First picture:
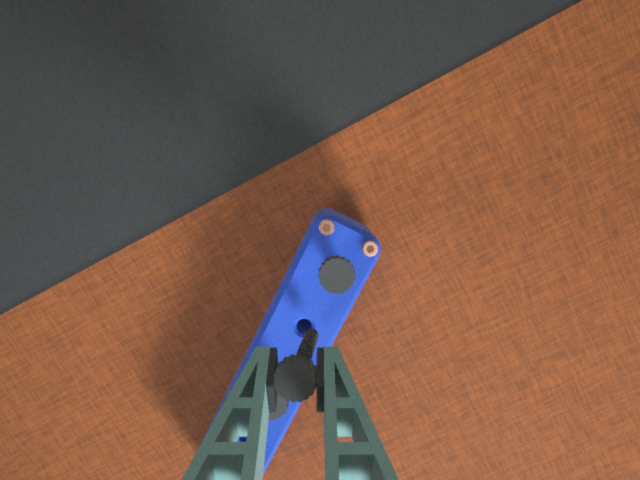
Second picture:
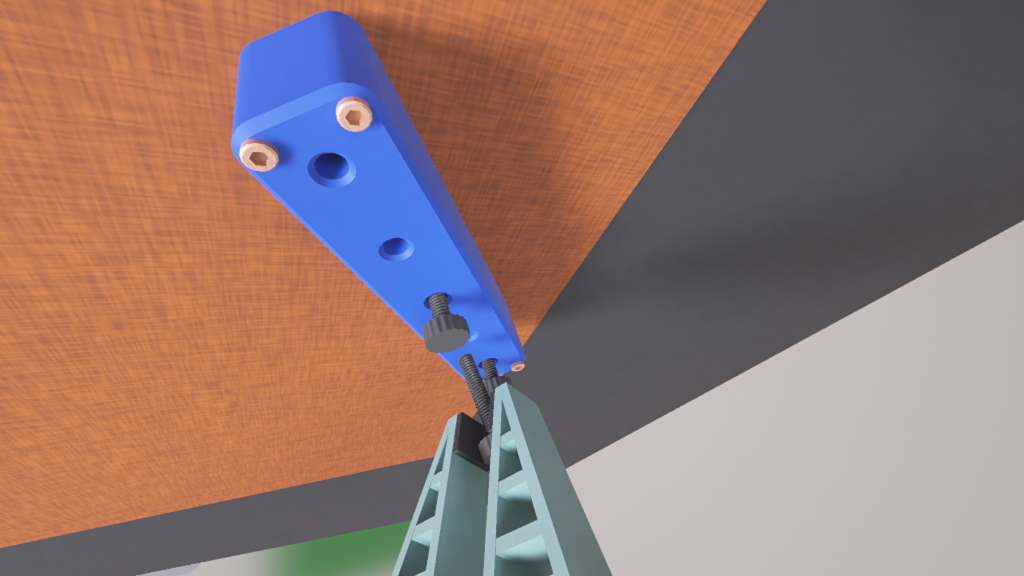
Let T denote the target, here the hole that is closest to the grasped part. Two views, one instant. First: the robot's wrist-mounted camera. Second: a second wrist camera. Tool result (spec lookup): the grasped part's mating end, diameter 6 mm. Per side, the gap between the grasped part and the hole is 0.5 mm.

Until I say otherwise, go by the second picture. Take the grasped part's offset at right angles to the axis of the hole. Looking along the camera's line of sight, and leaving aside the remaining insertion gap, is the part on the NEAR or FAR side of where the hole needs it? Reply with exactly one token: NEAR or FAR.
FAR
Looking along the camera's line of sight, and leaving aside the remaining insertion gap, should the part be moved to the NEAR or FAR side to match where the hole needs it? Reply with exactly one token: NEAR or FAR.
NEAR
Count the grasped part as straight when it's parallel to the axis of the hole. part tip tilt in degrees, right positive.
-6
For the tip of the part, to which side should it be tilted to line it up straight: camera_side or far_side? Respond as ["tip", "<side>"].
["tip", "camera_side"]
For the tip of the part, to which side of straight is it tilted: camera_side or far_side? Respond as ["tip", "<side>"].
["tip", "far_side"]
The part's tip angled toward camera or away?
away
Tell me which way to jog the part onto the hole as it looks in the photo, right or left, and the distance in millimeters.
Right, 2.9 millimeters
